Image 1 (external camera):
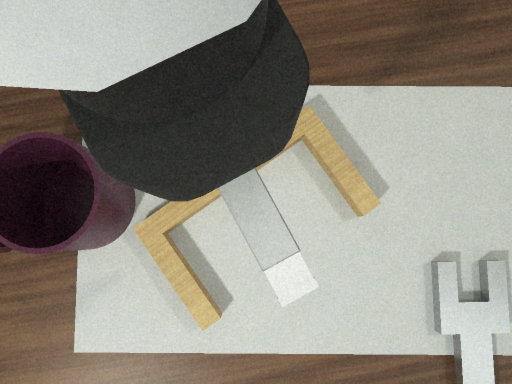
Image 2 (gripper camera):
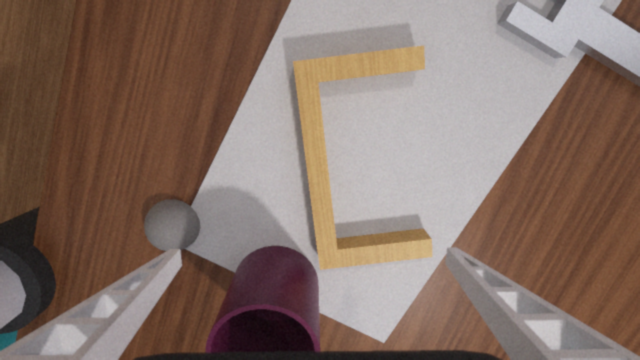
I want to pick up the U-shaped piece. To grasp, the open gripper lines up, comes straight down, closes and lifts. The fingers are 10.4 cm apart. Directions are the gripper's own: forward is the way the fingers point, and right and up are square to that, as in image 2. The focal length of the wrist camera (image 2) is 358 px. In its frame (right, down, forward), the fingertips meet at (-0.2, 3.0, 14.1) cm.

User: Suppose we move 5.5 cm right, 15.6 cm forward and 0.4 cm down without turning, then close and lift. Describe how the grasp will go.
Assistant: A finger hits the U-shaped piece on the way in.
